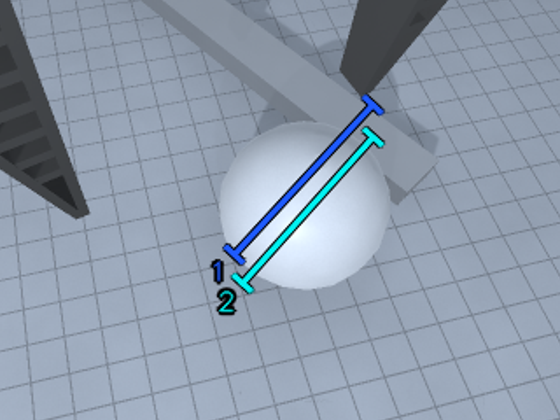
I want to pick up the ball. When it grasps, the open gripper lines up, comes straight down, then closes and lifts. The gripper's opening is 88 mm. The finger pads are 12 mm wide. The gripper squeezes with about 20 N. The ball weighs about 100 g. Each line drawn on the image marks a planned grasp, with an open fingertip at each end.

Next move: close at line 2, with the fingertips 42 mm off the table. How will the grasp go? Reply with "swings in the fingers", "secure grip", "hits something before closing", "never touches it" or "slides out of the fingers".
secure grip
